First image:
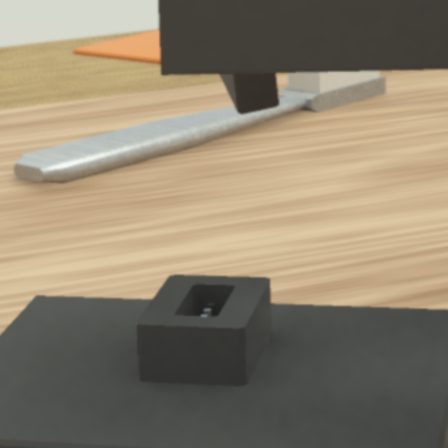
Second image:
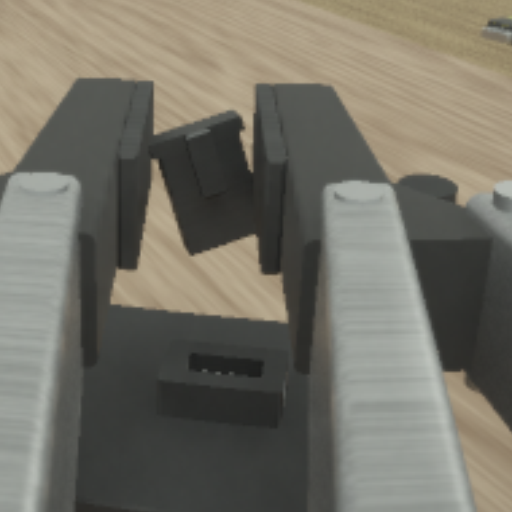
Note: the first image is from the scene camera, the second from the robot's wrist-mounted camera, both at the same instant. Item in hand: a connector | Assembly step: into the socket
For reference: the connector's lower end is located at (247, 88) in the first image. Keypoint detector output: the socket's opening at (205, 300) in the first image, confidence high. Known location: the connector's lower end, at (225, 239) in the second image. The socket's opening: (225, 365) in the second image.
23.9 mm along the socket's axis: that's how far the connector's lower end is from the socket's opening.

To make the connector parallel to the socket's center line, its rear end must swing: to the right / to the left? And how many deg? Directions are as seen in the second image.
17.7 deg right
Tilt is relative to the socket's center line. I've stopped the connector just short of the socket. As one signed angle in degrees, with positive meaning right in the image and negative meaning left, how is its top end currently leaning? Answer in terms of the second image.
-17.7°
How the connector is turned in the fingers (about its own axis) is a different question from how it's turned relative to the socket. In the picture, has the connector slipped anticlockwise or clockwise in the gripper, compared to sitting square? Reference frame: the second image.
anticlockwise
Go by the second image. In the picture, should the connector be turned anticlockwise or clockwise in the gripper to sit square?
clockwise
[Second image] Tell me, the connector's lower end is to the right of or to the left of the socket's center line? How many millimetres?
0.7 mm left
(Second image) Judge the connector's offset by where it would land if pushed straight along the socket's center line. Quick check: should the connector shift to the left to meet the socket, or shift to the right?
It should shift to the right.
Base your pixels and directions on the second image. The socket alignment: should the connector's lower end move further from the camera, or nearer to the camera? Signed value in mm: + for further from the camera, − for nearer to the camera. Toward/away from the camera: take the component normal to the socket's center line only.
5.4
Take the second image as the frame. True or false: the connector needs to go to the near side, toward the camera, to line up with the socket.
False
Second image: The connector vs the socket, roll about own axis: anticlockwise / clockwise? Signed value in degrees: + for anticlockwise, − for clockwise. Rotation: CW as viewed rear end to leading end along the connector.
21.5
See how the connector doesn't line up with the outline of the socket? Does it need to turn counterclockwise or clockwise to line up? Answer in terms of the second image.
clockwise
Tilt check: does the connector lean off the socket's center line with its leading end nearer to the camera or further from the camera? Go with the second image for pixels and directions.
nearer
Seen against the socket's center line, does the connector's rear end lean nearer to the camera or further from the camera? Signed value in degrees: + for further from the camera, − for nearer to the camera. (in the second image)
4.1
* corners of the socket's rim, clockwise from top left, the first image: (193, 284), (236, 285), (217, 316), (173, 315)
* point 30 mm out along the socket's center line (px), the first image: (196, 32)
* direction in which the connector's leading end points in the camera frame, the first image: [0.17, 0.84, 0.52]
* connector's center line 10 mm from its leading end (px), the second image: (205, 171)
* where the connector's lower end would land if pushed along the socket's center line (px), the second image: (219, 384)
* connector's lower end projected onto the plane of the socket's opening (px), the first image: (253, 302)
